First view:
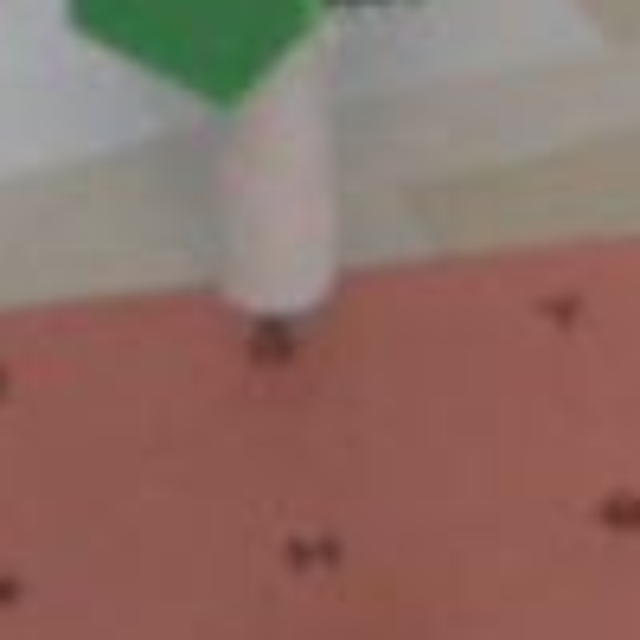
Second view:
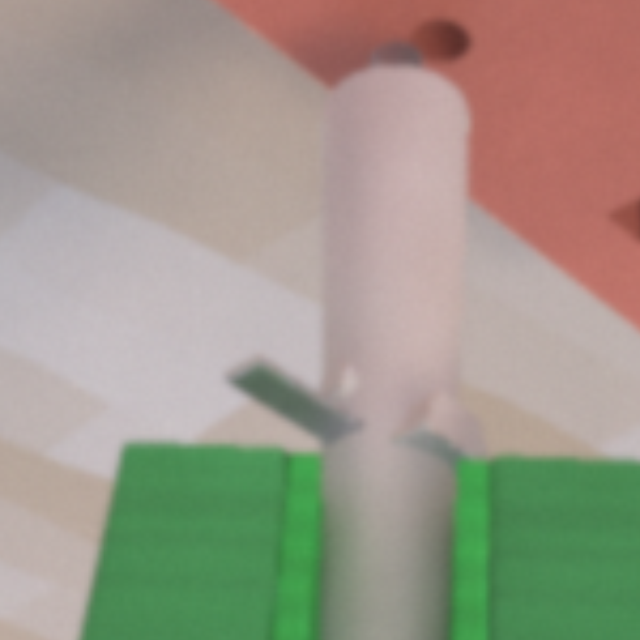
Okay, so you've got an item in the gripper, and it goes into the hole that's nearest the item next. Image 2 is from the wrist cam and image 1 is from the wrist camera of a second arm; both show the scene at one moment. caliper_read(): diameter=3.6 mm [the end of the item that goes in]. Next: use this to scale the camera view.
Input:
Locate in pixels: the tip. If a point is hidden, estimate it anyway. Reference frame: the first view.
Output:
(275, 319)
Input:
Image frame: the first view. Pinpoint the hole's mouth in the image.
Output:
(271, 348)
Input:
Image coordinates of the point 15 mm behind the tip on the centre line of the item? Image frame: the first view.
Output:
(272, 179)
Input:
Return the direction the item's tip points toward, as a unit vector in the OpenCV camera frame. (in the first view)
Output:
[0.03, 0.66, 0.75]
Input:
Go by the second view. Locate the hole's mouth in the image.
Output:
(440, 41)
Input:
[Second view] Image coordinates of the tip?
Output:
(397, 59)
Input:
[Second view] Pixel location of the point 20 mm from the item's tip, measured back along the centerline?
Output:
(392, 300)
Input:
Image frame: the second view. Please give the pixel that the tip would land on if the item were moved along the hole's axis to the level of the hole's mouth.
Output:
(397, 55)
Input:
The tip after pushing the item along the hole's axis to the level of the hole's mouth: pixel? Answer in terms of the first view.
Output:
(275, 322)
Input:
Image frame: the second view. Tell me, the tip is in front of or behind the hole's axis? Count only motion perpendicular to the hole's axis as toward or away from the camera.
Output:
behind
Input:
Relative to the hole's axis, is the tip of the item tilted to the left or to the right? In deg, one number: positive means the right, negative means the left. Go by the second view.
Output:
-1.6
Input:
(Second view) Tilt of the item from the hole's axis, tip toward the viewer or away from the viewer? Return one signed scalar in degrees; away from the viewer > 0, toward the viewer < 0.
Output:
+2.2
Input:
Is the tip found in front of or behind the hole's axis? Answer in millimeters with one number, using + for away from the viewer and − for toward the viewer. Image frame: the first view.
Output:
+3
